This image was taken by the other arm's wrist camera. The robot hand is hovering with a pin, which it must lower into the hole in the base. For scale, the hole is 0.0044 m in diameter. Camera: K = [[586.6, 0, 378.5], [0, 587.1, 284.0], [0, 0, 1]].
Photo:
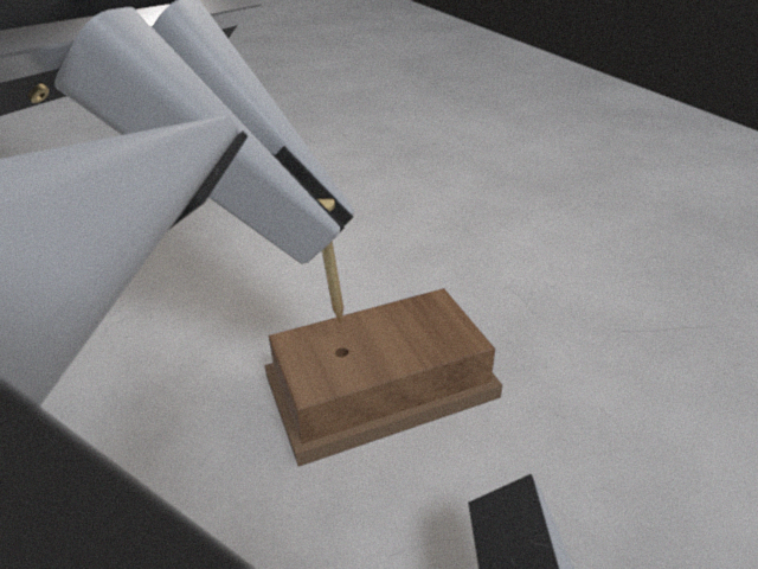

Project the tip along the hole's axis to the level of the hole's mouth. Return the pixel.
x=343, y=351
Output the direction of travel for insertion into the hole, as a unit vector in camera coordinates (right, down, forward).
[0.02, 0.81, 0.59]
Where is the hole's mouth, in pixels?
x=341, y=352
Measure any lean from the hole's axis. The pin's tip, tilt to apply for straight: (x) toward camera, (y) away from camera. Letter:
y
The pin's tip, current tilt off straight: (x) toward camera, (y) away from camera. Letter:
x
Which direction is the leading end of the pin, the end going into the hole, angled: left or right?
right
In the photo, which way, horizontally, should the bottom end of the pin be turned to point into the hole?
Left
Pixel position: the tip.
x=340, y=322
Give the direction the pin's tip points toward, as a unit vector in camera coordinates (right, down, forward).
[0.11, 0.84, 0.54]
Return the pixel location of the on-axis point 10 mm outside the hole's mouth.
x=339, y=327
